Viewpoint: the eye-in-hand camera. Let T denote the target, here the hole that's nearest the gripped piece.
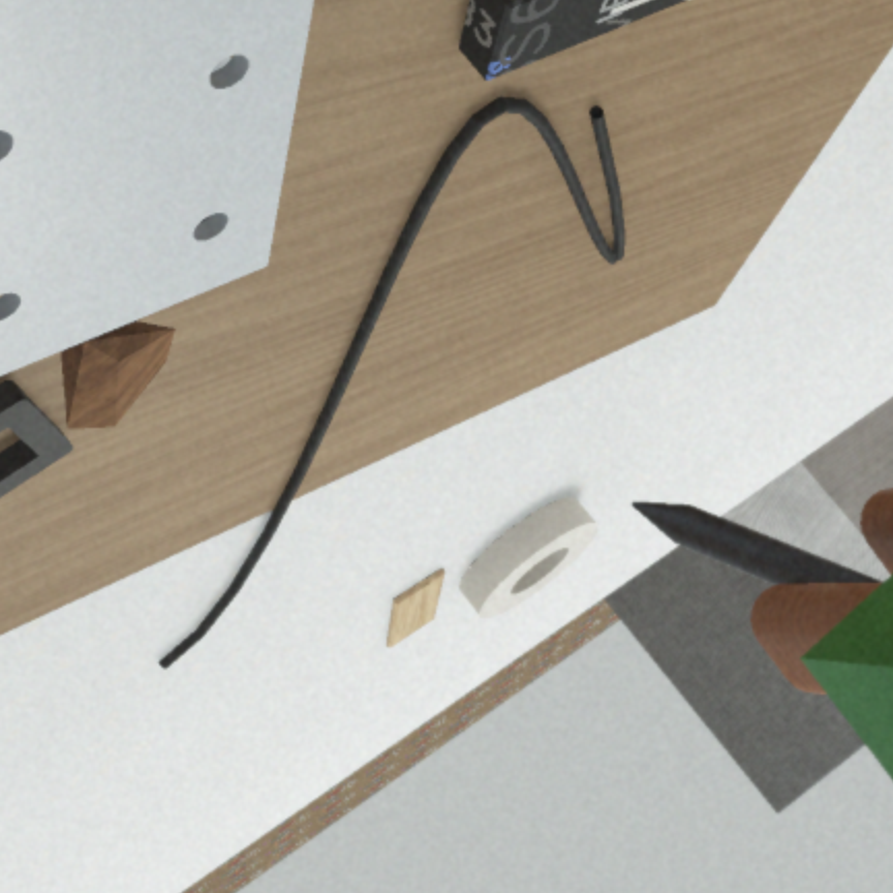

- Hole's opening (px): [229, 71]
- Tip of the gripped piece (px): [633, 503]
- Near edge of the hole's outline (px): [220, 61]
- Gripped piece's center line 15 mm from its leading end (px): [733, 544]
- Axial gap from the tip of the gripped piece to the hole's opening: 74 mm
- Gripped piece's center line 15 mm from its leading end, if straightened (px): [710, 598]
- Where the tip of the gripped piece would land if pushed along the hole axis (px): [272, 64]

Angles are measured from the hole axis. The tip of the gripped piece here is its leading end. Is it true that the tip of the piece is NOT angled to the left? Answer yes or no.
no

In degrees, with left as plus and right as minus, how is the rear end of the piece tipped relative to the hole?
-23°

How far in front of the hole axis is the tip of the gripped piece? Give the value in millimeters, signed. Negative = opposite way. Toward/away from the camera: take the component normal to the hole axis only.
-4

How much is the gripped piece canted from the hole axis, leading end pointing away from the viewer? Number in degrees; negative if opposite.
24

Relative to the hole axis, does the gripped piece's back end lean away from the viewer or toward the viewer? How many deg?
Toward, 24°
